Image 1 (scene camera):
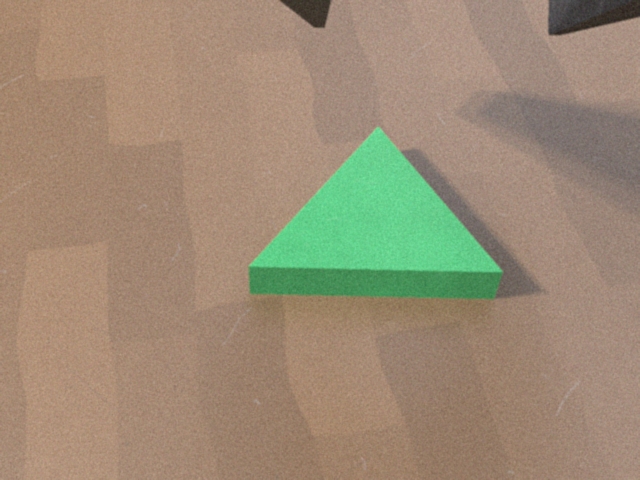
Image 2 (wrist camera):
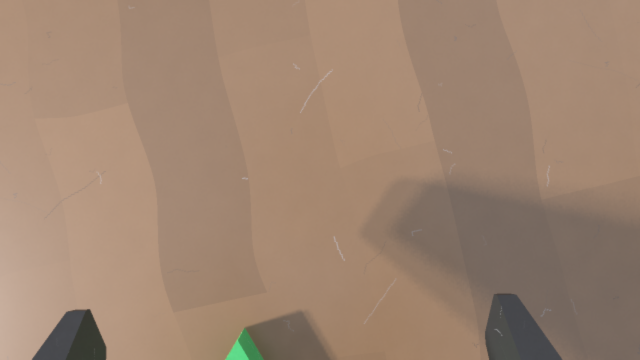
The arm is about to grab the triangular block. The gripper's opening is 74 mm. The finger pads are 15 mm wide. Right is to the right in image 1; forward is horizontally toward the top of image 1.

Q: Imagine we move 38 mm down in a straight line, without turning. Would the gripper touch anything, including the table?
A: No
